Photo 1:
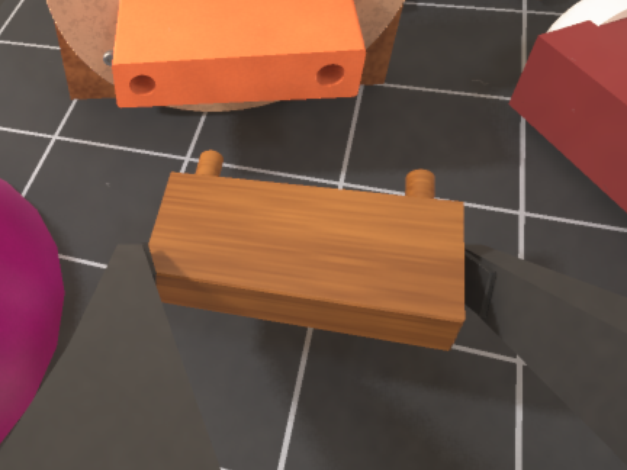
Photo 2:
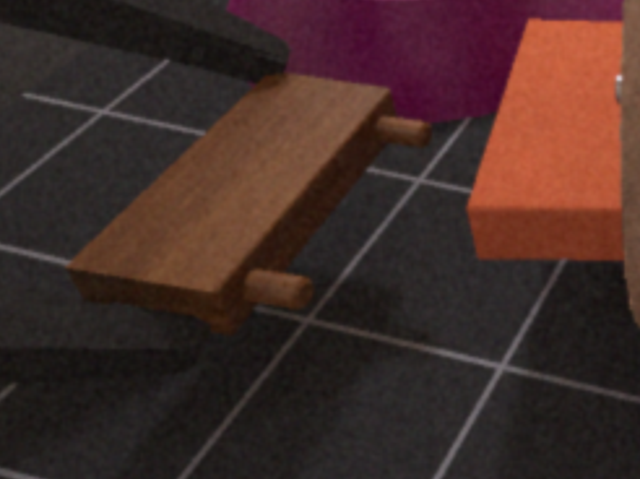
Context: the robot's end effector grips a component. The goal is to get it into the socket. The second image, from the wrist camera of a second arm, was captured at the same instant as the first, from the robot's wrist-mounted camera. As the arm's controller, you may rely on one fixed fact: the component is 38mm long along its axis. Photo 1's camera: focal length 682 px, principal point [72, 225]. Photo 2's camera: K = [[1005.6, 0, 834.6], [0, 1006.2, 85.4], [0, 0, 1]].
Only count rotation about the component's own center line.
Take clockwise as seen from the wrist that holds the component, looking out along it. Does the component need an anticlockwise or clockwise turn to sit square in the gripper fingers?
Clockwise
